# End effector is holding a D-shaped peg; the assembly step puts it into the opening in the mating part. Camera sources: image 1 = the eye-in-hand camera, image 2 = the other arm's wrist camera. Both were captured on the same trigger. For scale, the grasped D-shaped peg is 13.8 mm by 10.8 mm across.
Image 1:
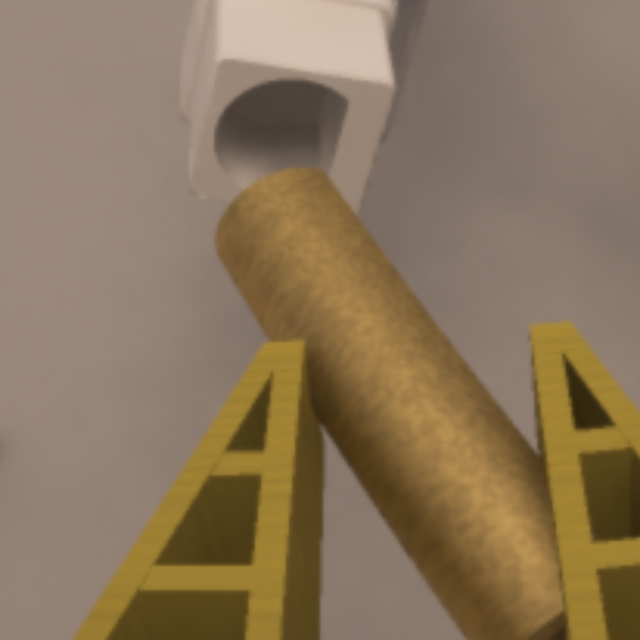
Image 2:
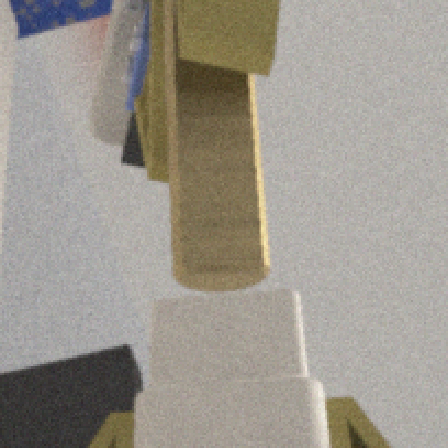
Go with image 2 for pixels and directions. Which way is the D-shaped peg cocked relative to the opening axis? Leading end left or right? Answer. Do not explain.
right

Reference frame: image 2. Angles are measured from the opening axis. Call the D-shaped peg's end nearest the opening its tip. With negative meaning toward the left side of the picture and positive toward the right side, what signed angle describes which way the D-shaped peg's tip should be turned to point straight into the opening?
-2°

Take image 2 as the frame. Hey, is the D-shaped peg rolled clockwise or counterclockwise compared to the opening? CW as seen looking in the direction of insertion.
counterclockwise

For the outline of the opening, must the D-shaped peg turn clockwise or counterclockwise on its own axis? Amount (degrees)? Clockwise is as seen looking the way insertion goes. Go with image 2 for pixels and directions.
clockwise, 8°

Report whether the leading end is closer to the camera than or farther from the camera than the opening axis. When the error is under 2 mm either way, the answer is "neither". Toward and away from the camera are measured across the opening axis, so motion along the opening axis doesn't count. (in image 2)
neither

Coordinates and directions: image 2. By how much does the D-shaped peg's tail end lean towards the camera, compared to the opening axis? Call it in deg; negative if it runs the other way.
23

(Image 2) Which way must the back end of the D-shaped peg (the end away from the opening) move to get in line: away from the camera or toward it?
Away from the camera
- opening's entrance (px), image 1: x=290, y=142
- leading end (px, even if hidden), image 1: x=278, y=218
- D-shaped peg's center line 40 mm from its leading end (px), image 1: x=497, y=532
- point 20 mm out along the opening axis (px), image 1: x=299, y=270
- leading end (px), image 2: x=222, y=279
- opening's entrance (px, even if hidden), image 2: x=230, y=337
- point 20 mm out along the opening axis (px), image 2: x=225, y=229
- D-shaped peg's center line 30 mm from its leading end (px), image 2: x=210, y=93
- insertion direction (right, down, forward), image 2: [0.07, 0.56, -0.83]
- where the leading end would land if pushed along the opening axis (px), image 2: x=224, y=344
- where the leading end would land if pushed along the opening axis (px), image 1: x=274, y=146
